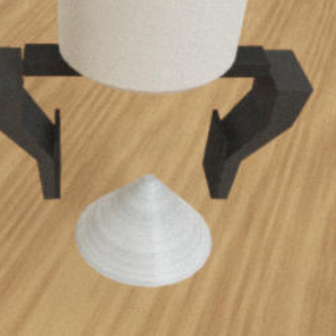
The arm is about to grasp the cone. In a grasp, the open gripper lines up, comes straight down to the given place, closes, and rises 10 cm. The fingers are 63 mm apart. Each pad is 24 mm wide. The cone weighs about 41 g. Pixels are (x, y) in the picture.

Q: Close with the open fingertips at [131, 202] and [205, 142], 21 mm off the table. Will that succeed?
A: No
